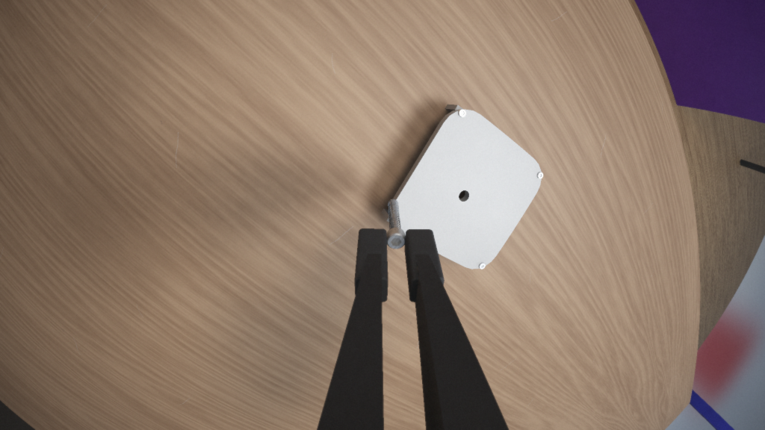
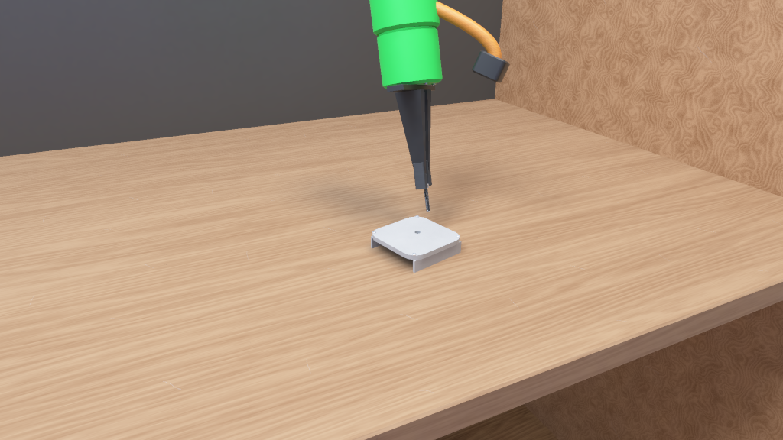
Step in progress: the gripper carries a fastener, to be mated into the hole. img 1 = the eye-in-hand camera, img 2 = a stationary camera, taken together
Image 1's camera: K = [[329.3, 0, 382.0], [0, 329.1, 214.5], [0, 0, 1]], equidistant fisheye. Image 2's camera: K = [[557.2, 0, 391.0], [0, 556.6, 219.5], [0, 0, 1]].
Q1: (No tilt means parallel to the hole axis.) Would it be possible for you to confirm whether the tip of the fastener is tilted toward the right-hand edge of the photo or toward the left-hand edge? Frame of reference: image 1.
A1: It is tilted toward the right-hand edge.
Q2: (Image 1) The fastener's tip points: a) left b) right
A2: b
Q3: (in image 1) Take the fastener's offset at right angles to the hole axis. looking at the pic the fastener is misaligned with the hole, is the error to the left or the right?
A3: to the left
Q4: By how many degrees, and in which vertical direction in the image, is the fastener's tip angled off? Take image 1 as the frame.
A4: 11° up
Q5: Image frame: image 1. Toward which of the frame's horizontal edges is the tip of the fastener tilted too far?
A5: Toward the top edge
